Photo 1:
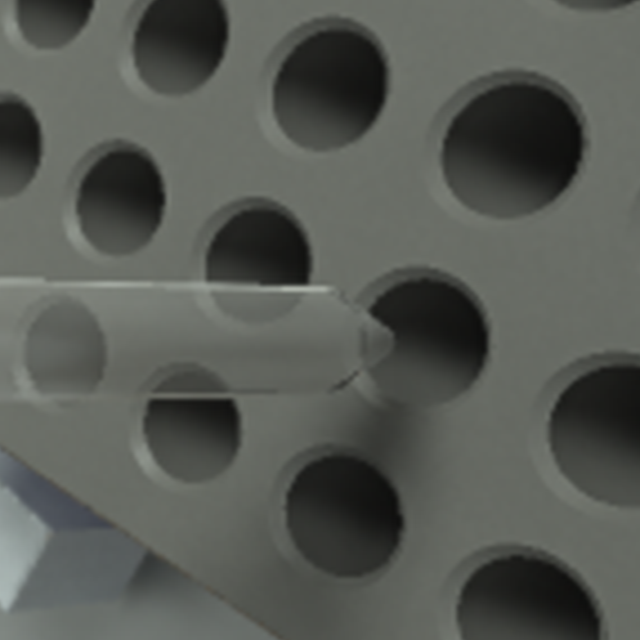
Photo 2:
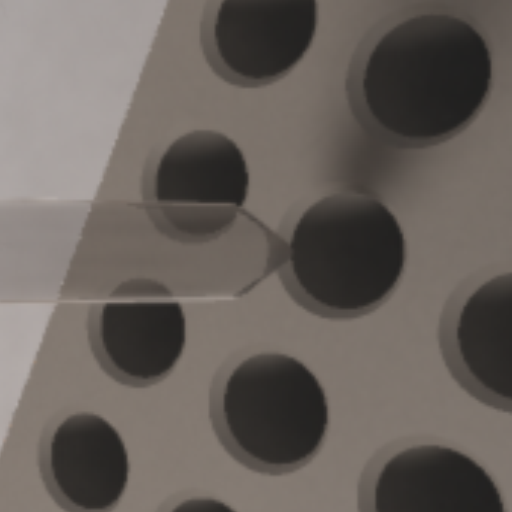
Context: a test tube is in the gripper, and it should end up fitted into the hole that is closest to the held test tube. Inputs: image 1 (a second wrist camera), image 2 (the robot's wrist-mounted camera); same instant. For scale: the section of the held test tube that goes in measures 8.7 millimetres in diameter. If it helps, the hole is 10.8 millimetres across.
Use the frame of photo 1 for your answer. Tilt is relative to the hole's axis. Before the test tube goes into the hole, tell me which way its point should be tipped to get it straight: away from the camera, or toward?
Away
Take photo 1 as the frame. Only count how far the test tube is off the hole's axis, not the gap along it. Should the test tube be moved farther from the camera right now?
Yes
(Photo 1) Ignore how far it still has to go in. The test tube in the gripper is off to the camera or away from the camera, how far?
To the camera, 1.1 mm.
